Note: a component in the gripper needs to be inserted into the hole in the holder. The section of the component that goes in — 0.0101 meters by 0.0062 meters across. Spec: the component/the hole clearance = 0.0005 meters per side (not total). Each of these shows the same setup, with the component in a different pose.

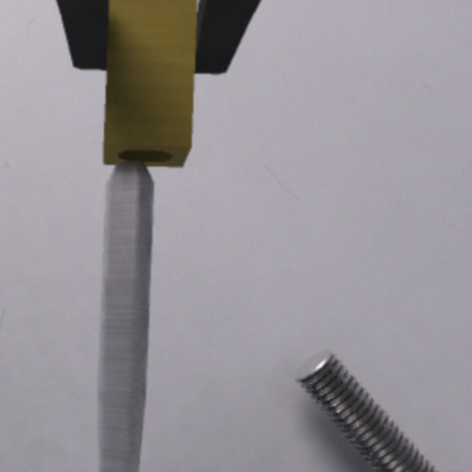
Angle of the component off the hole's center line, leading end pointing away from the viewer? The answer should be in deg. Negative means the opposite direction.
0
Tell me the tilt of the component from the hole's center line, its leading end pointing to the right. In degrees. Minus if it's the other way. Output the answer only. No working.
0
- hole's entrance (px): x=145, y=156
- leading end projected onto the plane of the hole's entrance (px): x=130, y=155

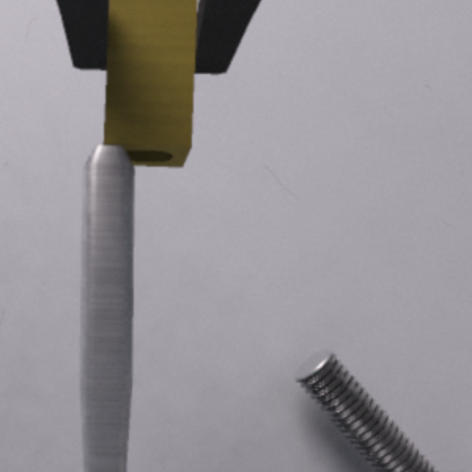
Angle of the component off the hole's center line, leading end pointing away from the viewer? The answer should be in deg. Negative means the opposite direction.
0
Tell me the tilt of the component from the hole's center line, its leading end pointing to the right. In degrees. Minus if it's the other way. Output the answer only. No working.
-2
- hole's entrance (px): x=145, y=156
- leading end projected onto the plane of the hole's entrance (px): x=108, y=146

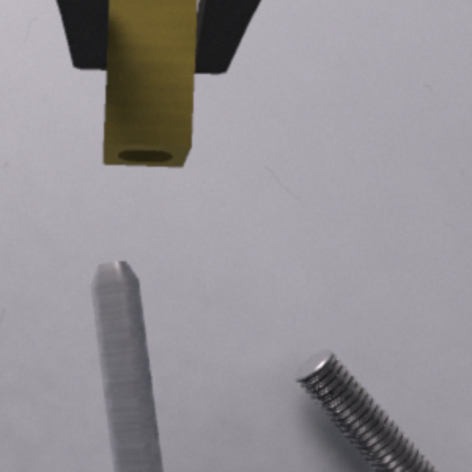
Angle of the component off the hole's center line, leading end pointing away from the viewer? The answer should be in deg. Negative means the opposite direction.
-2
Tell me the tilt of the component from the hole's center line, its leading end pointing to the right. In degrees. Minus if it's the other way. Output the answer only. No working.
-9
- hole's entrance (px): x=145, y=156
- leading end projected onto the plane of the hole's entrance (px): x=116, y=154

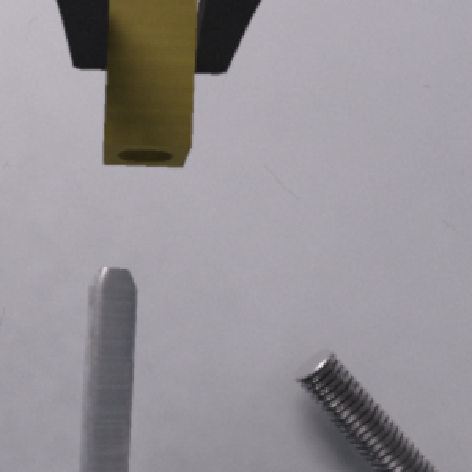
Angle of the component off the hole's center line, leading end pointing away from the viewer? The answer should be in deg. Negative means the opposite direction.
-3
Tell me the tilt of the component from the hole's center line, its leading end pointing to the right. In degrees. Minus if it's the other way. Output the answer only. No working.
+1
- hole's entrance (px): x=145, y=156
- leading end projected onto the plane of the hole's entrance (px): x=118, y=153

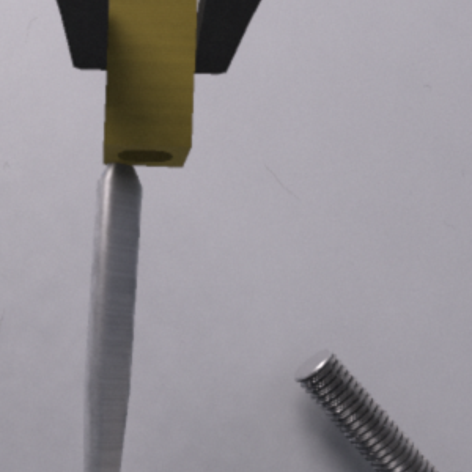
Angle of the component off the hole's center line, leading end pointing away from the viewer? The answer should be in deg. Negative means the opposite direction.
0
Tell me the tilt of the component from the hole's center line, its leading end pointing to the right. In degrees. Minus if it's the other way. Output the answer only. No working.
+1
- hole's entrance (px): x=145, y=156
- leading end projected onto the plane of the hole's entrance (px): x=121, y=162

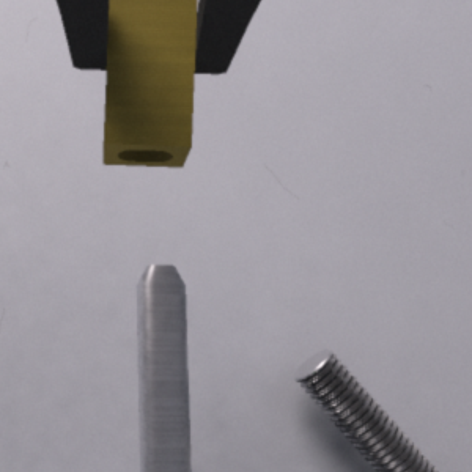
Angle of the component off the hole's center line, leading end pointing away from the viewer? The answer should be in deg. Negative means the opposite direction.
+5
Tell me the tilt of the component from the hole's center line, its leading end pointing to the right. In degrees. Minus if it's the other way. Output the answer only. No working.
-4
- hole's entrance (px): x=145, y=156
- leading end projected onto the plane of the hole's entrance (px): x=164, y=162

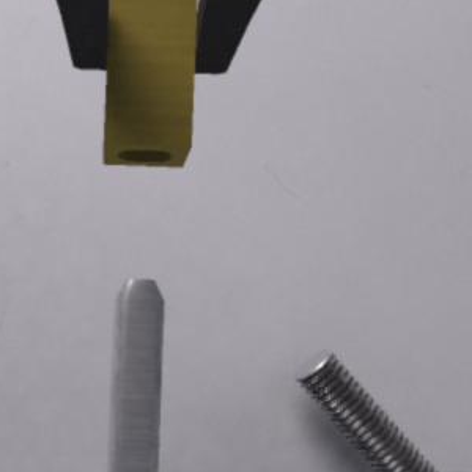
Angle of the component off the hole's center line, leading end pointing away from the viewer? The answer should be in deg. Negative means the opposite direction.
0
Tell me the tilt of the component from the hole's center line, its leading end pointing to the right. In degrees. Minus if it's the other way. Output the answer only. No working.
0
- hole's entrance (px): x=145, y=156
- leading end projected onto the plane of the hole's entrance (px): x=145, y=156

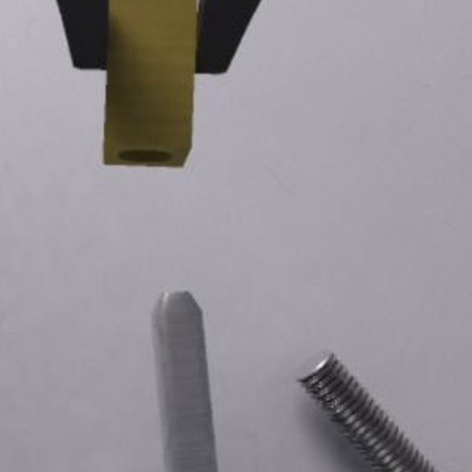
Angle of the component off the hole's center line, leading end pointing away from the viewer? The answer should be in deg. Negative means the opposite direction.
+2
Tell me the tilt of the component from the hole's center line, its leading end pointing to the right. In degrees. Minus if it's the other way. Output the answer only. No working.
-7
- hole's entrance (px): x=145, y=156
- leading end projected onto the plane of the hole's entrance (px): x=179, y=153
